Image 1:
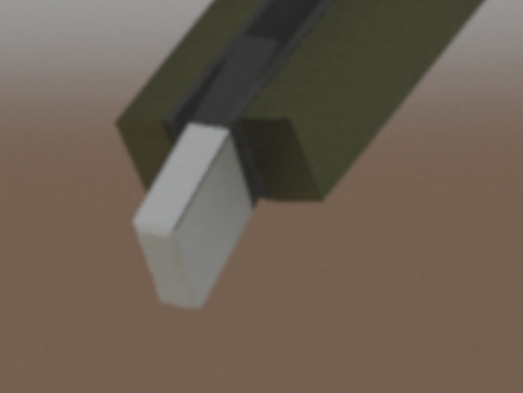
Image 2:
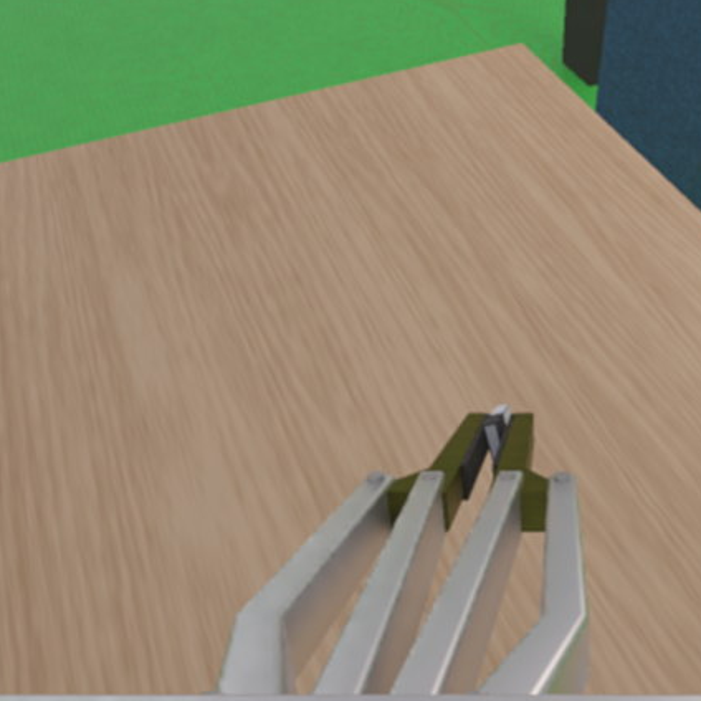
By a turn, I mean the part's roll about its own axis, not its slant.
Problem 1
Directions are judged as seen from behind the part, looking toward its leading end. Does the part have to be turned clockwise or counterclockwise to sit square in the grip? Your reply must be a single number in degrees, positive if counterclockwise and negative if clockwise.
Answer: -13
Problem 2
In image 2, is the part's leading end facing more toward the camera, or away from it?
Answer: Away
